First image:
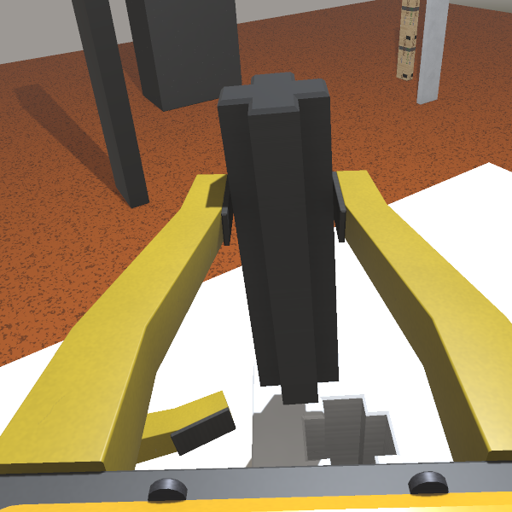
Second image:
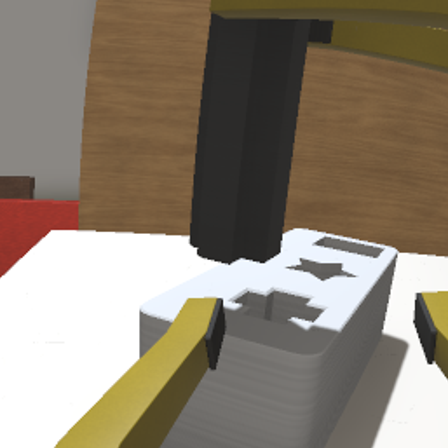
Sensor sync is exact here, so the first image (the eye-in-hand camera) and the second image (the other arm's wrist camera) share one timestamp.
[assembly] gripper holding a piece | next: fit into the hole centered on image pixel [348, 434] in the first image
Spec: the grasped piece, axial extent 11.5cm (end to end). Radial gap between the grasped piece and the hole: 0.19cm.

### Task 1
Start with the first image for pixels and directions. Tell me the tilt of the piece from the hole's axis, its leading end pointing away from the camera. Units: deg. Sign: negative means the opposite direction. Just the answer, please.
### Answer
1
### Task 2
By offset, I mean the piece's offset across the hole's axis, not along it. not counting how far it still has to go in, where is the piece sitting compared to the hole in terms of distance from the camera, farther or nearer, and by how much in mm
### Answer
farther, 10.2 mm
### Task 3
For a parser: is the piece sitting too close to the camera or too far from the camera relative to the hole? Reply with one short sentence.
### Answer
It is too far from the camera.
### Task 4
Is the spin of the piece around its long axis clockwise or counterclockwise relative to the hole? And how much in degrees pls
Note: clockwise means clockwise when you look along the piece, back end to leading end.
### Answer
1 degree clockwise
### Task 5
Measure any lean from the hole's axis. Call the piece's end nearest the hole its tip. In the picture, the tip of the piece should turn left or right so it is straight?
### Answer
left
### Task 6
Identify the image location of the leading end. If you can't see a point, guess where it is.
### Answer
(298, 371)
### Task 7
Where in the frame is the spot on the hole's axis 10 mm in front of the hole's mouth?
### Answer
(349, 418)
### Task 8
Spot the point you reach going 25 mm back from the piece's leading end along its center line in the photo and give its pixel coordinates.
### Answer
(294, 325)
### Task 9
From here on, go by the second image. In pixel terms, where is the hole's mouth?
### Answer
(278, 304)
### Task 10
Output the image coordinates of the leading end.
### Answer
(234, 251)
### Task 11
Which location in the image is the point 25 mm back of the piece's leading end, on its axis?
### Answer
(241, 181)
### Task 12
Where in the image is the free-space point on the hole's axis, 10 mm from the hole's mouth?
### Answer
(281, 279)
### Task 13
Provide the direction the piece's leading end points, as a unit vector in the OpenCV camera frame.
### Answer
[-0.13, 0.91, 0.39]
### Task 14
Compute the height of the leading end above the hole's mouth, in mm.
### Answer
22.5
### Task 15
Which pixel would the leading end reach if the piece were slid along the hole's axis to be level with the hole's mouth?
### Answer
(229, 310)
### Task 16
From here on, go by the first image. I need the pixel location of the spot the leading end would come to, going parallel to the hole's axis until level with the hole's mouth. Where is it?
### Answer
(300, 409)
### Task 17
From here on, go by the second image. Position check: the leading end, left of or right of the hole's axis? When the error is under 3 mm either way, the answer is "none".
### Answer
Left
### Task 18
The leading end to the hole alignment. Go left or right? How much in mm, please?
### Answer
18.2 mm right
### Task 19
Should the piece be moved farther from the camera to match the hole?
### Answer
Yes
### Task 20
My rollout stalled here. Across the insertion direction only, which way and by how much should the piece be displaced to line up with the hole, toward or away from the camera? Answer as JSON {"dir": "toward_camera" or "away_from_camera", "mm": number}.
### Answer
{"dir": "away_from_camera", "mm": 12.2}
